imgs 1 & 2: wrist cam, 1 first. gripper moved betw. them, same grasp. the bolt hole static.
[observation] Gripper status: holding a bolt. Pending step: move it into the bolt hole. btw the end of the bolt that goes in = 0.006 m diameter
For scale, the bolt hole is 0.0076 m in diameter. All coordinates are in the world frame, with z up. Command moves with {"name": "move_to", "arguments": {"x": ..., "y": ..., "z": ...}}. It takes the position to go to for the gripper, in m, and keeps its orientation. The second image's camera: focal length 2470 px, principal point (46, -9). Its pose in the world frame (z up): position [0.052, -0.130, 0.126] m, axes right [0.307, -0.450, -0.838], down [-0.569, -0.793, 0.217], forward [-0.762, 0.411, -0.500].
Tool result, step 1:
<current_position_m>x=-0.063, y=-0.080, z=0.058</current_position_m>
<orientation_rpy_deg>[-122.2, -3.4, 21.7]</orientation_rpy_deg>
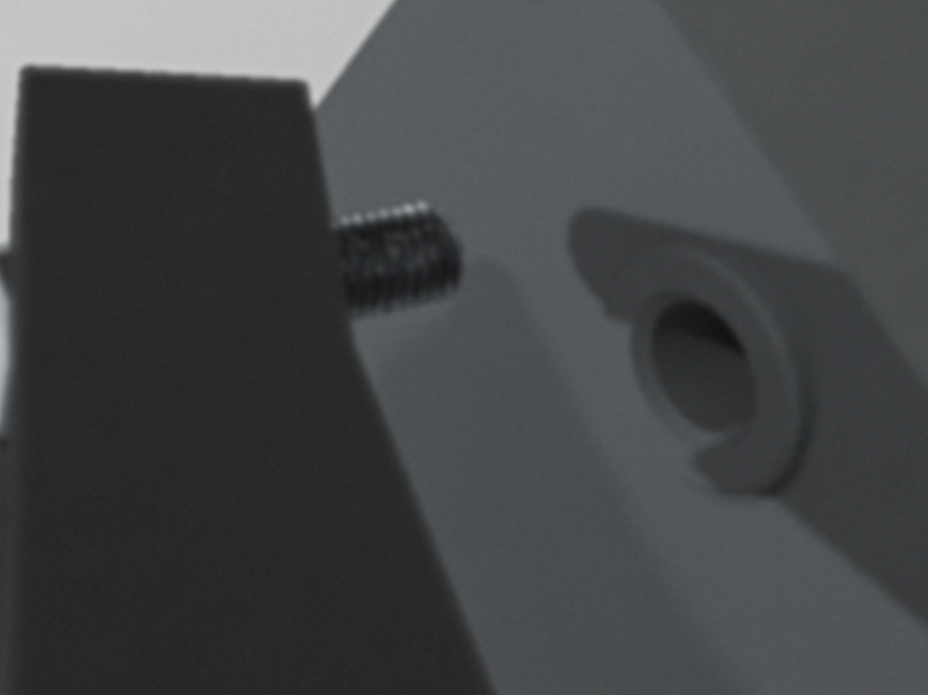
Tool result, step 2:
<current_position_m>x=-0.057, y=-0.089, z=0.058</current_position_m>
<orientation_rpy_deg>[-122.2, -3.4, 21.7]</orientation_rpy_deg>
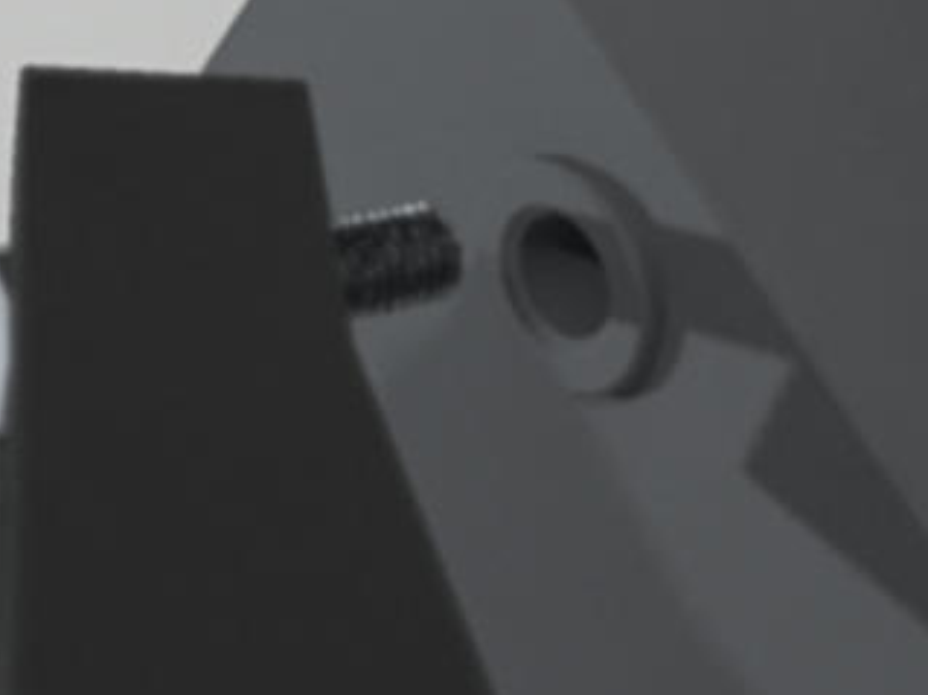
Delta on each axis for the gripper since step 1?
x=0.006, y=-0.009, z=0.000
